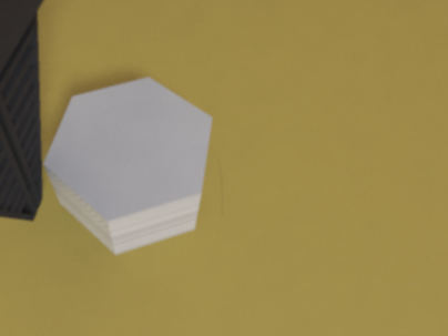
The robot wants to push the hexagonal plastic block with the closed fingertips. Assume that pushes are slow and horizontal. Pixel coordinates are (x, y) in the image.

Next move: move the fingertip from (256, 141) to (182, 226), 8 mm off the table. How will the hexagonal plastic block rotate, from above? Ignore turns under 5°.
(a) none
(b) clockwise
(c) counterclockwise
b
